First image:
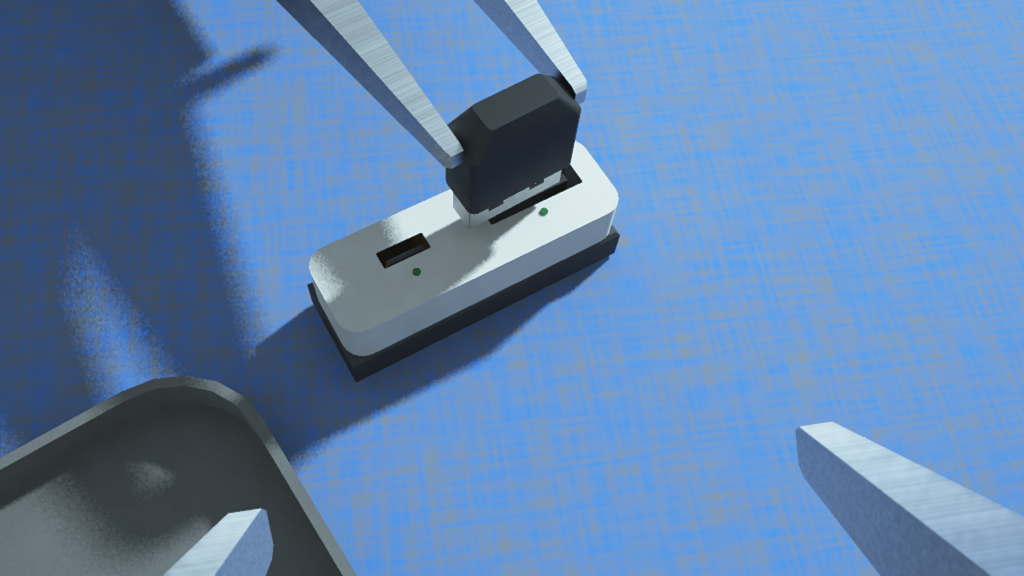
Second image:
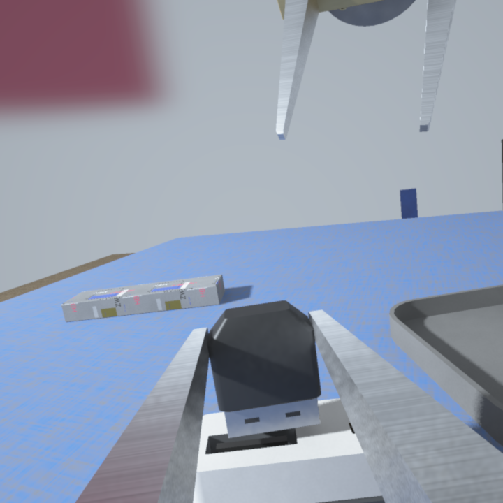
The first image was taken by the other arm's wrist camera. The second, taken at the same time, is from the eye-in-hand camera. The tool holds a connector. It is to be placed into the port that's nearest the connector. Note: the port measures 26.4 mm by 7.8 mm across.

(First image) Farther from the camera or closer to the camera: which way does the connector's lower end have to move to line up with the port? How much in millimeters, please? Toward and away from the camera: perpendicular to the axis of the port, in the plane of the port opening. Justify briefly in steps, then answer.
The first image: bottom at (506, 194), port at (530, 191)
The second image: bottom at (273, 423), port at (251, 439)
Let g be the gap along the axis, d the offset away from the first image's camera, and s the offset to the right in the first image
s ≈ -5.6 mm
In the first image it looks -1.4 mm out along the axis: 0.55 g + 0.83 d + 0.02 s = -1.4
In the second image it looks 3.1 mm out along the axis: 0.79 g - 0.44 d + 0.42 s = 3.1
Solving: g = 4.4 mm, d = -4.5 mm
So: 4.5 mm farther
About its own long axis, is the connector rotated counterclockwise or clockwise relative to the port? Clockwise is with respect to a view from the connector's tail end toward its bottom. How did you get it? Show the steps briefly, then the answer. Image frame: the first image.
Across its bottom, its midline runs from (460, 218) to (551, 171)
Matched to the port, that would run from (459, 216) to (552, 173)
So it's rolled about 3° counterclockwise
So: counterclockwise
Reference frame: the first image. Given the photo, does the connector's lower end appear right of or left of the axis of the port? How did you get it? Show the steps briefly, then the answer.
Bottom at (506, 194), port at (530, 191)
Gap along the axis ≈ 4.3 mm
Pushed straight in, it lands at (505, 204)
Its miss has a component of 22.6 px left
Scale that way ≈ 4.07 px/mm
Offset = 22.6 / 4.07 = 5.6 mm
So: left
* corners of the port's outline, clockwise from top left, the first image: (475, 201), (566, 159), (583, 182), (491, 225)
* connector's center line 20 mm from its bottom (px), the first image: (511, 144)
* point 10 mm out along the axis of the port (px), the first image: (533, 168)
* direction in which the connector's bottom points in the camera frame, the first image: [-0.06, 0.46, 0.89]
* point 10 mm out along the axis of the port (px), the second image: (246, 409)
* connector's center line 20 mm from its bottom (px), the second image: (263, 359)
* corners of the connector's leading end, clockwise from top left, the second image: (229, 421), (315, 408), (320, 424), (228, 438)
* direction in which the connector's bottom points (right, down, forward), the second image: [0.14, 0.97, 0.19]
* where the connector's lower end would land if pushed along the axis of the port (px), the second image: (275, 436)
